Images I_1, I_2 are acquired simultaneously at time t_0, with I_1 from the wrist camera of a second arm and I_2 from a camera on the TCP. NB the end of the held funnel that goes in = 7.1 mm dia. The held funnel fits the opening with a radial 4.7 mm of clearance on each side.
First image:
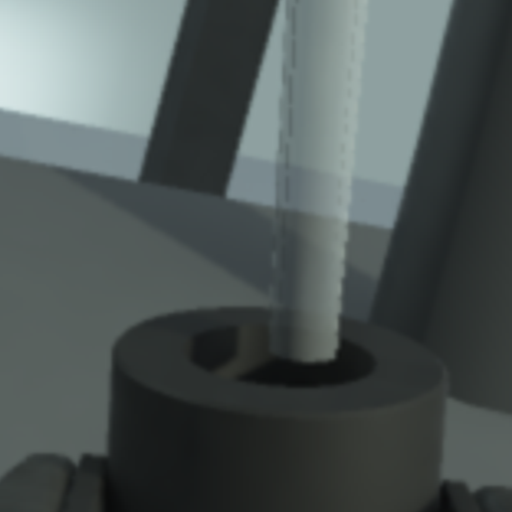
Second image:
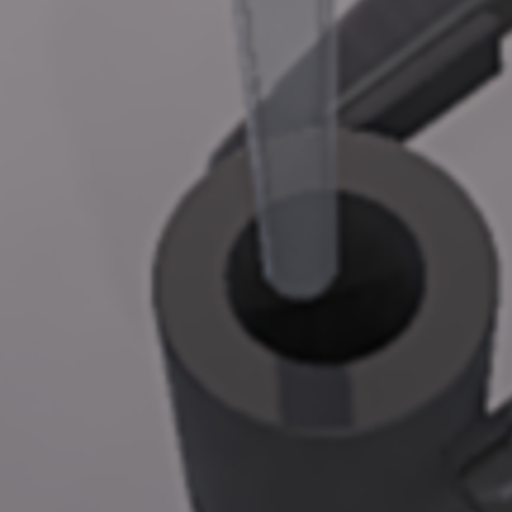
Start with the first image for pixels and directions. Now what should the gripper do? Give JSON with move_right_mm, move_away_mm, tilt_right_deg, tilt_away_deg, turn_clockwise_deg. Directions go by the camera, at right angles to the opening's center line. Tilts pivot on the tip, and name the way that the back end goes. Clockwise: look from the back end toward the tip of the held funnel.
{"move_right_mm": -1.9, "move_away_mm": -1.2, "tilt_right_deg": 0, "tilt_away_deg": 0, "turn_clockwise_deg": 0}

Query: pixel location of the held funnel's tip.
[301, 350]

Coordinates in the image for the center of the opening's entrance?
[279, 354]

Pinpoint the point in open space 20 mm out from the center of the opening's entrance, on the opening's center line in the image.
[293, 125]

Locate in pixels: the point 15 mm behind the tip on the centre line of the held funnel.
[313, 179]

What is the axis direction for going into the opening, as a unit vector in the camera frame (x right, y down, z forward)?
[-0.05, 0.99, 0.09]

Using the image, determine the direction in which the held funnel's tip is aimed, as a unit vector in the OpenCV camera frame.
[-0.06, 0.99, 0.09]

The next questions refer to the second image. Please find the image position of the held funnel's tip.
[300, 265]

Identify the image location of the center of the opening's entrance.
[325, 276]

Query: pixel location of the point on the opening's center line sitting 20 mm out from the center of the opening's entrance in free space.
[319, 129]

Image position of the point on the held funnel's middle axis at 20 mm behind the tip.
[290, 116]

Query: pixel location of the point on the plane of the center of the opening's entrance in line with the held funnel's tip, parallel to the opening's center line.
[300, 266]

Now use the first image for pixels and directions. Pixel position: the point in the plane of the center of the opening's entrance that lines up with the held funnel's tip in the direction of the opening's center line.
[301, 352]

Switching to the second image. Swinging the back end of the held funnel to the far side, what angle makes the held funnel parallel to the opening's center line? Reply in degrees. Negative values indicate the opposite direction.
0

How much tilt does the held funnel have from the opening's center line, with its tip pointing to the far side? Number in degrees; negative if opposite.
0
